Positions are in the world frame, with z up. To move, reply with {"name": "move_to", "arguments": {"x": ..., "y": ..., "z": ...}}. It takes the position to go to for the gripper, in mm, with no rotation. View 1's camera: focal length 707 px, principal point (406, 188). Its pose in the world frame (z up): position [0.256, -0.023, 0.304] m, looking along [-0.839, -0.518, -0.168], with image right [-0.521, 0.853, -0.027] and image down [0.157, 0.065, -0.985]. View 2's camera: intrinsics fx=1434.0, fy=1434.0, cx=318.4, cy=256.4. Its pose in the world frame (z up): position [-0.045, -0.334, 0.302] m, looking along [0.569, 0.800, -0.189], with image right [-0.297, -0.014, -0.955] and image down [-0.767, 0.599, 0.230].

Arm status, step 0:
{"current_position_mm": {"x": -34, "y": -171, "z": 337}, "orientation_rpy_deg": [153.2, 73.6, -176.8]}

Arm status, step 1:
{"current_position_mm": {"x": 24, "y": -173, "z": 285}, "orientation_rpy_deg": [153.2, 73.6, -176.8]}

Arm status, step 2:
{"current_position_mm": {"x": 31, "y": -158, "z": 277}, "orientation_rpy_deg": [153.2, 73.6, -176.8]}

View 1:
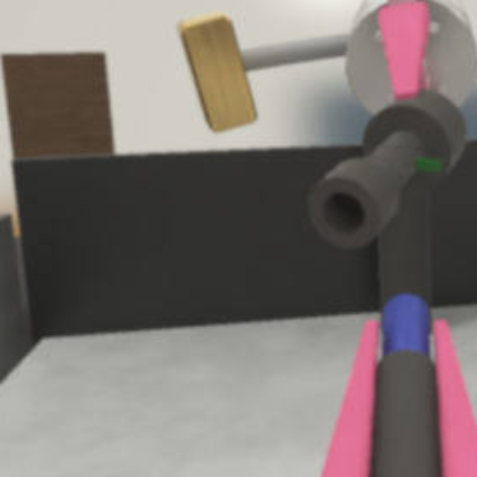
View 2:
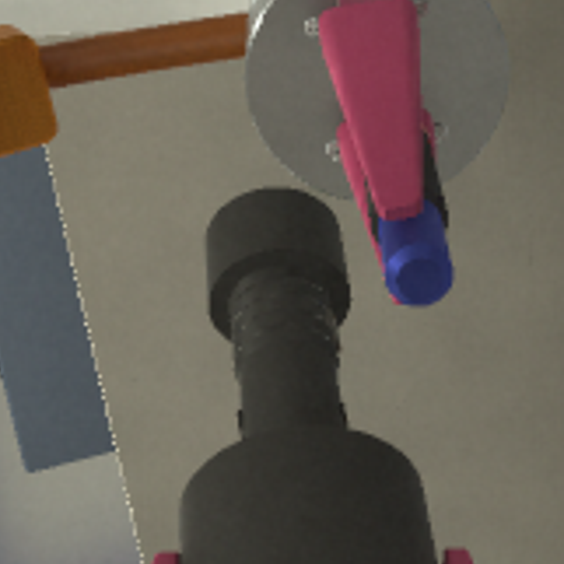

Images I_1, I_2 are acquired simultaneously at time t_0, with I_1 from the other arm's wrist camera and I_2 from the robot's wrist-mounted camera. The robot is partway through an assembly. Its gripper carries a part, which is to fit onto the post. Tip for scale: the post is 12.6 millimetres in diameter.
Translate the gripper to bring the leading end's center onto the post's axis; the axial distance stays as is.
{"name": "move_to", "arguments": {"x": 17, "y": -146, "z": 254}}
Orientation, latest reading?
[153.2, 73.6, -176.8]
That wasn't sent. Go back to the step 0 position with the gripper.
{"name": "move_to", "arguments": {"x": -34, "y": -171, "z": 337}}
